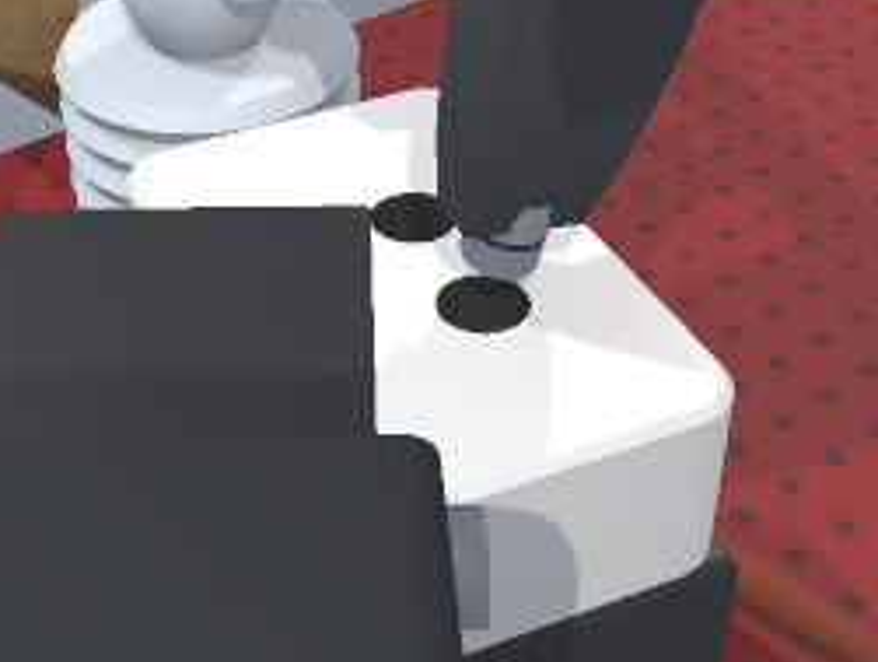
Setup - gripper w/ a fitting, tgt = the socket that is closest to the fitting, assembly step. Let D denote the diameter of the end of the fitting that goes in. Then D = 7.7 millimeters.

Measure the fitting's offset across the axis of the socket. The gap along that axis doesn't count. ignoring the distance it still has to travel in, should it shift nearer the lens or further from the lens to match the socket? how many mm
nearer the lens, 4.0 mm
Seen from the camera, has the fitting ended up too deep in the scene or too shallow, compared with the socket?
Too deep
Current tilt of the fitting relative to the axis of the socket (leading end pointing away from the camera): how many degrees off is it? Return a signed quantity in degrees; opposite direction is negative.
2
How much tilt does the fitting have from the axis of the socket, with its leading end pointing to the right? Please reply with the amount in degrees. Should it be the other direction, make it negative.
-12
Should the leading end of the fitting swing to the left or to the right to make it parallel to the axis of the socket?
Right
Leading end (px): [497, 254]
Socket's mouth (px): [482, 303]
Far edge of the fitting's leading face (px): [498, 230]
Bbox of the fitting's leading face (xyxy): [458, 229, 537, 281]
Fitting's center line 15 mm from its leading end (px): [537, 125]
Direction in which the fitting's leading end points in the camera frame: [-0.16, 0.77, 0.62]
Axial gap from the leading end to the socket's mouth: 2.8 mm
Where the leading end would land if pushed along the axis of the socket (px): [496, 277]
